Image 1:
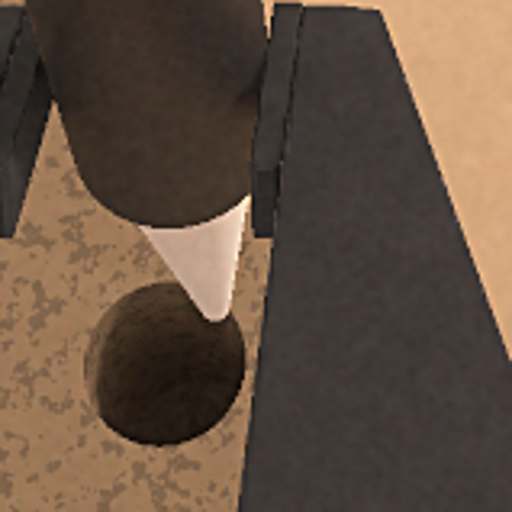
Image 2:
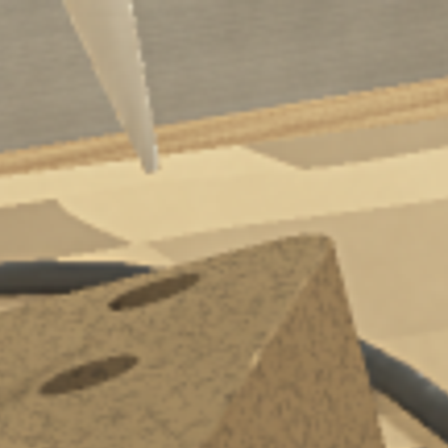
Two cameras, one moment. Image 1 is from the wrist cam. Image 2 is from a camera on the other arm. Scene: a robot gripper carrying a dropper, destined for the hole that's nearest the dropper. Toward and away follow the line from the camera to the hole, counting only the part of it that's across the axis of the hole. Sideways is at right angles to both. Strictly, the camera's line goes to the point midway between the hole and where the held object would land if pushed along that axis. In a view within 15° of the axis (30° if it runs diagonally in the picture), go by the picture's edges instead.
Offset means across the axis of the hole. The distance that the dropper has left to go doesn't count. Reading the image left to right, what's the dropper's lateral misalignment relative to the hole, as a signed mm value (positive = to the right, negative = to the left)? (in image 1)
+4.2 mm

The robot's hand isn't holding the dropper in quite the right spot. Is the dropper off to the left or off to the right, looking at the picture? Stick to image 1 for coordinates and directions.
It's off to the right.

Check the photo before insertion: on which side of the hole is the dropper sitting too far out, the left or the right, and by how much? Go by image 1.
The right, 4.2 mm

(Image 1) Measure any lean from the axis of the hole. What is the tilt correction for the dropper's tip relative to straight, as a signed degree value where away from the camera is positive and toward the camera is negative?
+4°
